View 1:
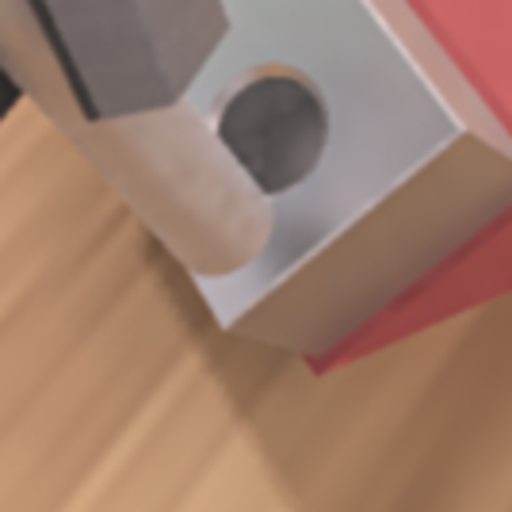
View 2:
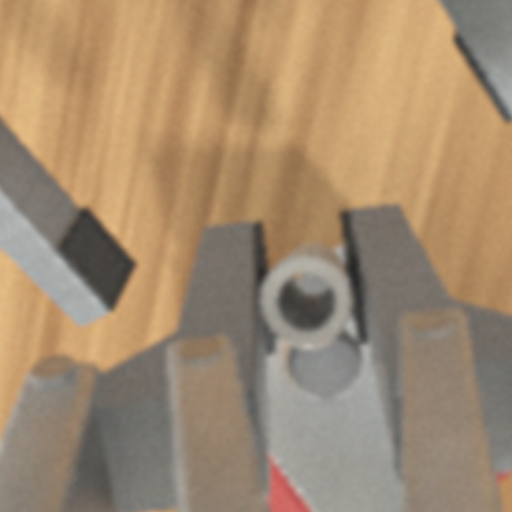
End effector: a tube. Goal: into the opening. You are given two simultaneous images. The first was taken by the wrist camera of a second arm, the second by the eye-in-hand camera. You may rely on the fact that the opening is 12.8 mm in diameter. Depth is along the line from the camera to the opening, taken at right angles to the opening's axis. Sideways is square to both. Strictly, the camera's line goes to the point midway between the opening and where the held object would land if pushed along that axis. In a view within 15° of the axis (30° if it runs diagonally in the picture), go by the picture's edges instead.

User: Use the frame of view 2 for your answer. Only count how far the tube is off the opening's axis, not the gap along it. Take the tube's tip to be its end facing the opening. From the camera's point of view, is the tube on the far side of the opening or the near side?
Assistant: The far side
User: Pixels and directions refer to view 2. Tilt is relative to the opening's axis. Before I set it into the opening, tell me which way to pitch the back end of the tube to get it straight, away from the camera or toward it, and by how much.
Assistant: Away from the camera by 21°
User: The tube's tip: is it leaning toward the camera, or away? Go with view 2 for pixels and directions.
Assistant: away
